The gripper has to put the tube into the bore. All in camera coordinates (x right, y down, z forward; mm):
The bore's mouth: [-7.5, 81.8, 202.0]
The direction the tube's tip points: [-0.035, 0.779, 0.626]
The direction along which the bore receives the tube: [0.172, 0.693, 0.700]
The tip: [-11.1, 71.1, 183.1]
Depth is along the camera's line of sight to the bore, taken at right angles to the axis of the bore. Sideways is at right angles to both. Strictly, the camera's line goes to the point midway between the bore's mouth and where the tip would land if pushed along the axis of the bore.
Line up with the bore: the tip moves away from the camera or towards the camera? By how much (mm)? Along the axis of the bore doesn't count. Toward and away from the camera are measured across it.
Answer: 5 mm away
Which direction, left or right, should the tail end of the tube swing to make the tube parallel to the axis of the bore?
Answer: Left
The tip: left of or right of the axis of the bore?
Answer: Left
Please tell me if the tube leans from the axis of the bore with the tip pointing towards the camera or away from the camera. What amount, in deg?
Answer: 0 degrees
